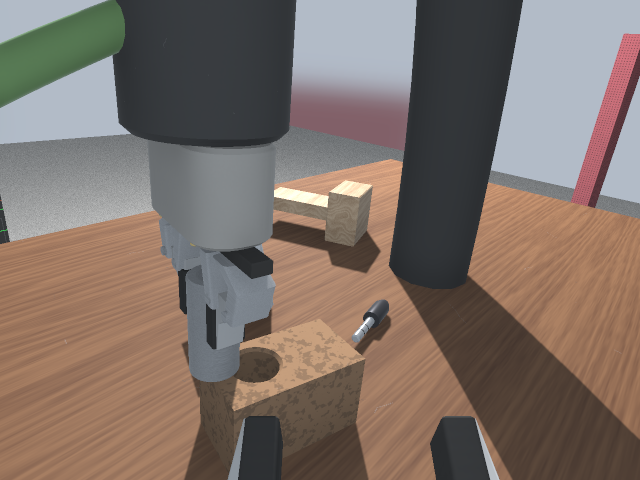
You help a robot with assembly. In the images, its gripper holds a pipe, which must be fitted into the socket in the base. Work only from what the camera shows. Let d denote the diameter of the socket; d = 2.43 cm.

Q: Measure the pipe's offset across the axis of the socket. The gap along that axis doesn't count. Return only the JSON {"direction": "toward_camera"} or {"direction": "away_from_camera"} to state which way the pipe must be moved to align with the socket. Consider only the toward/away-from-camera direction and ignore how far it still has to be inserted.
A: {"direction": "away_from_camera"}
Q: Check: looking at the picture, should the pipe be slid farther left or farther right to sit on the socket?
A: Farther right
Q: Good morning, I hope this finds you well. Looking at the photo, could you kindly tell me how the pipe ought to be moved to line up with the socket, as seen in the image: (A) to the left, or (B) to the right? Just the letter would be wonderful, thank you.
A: B
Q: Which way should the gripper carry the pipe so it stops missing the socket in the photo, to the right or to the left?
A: It should carry it to the right.
